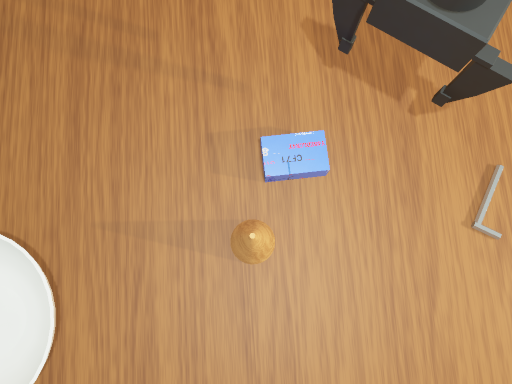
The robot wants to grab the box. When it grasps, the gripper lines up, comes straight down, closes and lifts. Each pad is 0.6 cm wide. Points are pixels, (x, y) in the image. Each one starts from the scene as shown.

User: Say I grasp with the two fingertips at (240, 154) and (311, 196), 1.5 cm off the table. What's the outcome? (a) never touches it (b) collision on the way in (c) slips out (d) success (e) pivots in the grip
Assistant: c

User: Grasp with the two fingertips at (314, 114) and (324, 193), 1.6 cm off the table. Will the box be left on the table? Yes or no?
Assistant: No

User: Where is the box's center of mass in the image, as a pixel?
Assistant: (293, 156)

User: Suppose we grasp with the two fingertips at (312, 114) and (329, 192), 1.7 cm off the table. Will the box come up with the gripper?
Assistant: Yes.

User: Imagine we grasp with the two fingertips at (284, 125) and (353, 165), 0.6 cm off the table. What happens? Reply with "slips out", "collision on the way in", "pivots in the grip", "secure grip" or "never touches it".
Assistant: slips out

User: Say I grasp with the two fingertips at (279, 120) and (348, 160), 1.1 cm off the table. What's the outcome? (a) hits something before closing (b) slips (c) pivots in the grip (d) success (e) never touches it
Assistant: b

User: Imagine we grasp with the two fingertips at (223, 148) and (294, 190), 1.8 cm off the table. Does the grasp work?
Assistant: No.

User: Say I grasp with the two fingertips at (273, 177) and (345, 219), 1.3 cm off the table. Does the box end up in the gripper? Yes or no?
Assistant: No

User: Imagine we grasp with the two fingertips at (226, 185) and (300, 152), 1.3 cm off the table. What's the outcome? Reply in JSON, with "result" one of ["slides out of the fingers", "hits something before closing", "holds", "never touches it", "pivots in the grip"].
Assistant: {"result": "hits something before closing"}
